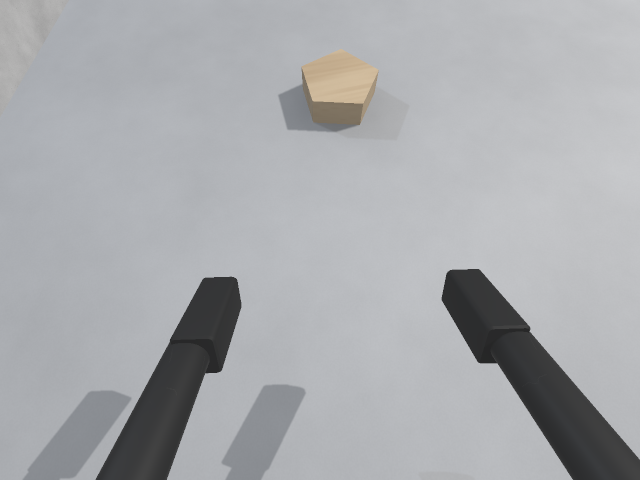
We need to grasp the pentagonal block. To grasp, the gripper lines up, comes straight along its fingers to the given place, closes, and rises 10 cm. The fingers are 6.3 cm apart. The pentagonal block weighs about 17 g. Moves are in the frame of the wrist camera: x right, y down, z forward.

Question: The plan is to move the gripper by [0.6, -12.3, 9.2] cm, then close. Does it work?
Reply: No

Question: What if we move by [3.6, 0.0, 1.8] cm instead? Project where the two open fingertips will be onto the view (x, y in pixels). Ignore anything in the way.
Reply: [350, 283] and [520, 278]

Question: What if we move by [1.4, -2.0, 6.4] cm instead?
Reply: [300, 232] and [422, 229]
